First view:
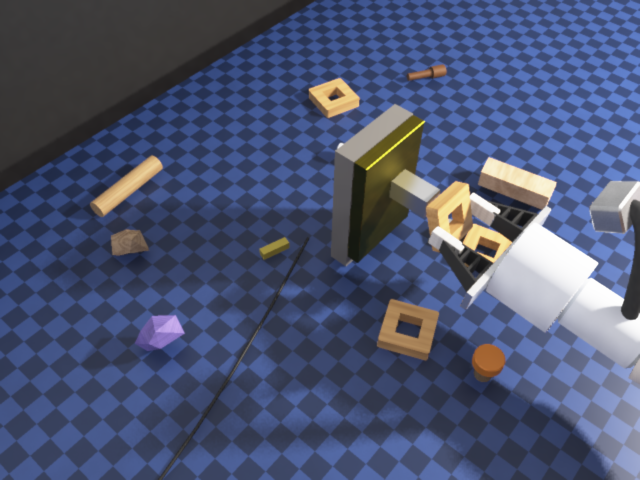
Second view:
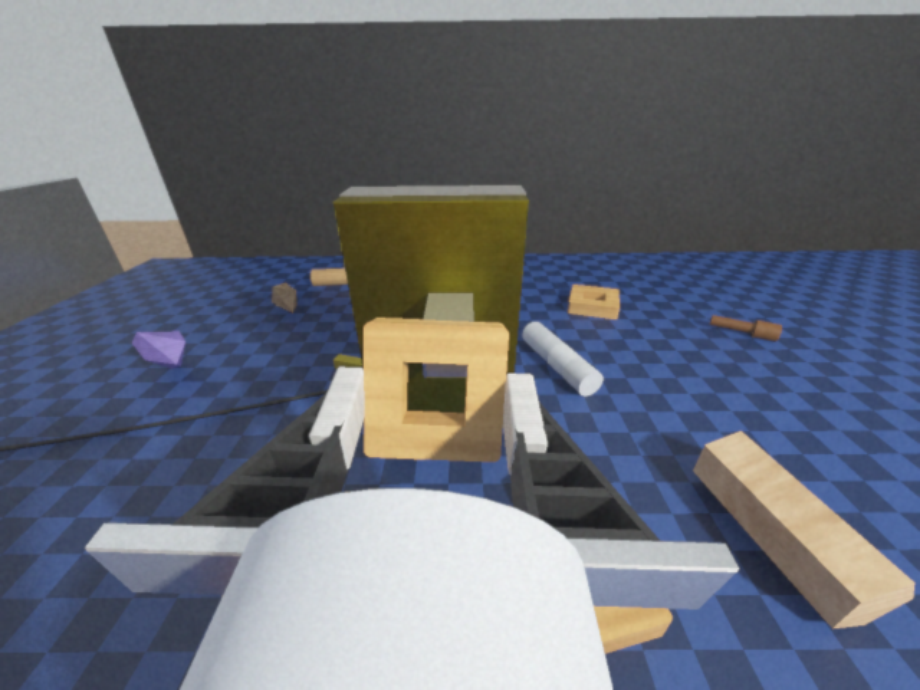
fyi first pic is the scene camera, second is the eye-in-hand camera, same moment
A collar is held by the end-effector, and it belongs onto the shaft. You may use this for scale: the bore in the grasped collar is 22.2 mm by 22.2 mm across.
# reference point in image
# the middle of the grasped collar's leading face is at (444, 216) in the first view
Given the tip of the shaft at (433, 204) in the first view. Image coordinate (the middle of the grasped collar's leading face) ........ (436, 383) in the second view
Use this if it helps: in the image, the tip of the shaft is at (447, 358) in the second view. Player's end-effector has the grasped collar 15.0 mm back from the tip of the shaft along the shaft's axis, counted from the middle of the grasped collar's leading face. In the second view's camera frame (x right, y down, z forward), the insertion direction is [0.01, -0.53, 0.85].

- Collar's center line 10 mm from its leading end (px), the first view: (453, 218)
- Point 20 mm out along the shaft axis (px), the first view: (451, 215)
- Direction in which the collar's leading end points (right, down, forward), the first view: [-0.72, -0.25, 0.65]
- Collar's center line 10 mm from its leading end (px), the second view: (434, 392)
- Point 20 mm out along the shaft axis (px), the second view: (445, 389)
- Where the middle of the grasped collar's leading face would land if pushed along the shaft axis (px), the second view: (439, 361)
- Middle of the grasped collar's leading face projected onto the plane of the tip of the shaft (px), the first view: (430, 207)
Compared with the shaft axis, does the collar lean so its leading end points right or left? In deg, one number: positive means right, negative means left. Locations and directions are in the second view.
2
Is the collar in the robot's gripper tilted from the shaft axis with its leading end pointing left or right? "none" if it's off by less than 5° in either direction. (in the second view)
none
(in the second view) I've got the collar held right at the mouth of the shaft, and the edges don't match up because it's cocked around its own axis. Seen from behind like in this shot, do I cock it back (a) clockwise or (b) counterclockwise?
b
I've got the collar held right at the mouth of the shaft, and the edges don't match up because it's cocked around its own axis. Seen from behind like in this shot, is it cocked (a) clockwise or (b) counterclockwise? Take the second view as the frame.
a
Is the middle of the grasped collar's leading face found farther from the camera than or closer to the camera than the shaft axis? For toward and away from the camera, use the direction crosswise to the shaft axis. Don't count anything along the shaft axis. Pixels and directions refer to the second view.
Farther
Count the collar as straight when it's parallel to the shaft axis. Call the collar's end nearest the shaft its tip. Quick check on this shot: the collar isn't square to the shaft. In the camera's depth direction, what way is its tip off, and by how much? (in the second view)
Away from the camera, 21°
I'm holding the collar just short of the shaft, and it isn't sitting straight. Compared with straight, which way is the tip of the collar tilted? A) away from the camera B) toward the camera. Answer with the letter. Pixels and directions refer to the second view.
A
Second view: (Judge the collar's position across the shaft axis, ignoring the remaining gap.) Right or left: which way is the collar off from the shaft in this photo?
It's off to the left.
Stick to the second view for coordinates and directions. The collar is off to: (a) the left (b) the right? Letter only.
a
